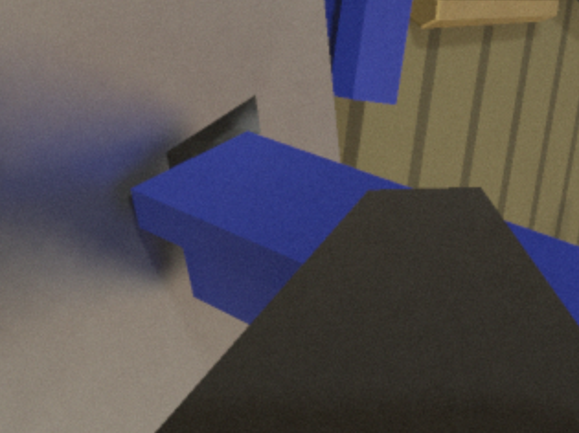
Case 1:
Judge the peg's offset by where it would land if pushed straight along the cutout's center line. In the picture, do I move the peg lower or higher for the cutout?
Move it higher in the picture.
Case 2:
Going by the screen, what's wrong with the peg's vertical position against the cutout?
It's low
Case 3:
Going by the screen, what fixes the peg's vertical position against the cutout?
Bring it higher
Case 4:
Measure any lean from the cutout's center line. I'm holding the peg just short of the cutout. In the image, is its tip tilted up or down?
Up
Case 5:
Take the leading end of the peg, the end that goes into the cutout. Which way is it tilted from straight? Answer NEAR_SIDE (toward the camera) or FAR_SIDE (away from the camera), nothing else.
FAR_SIDE
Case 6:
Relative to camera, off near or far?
Near
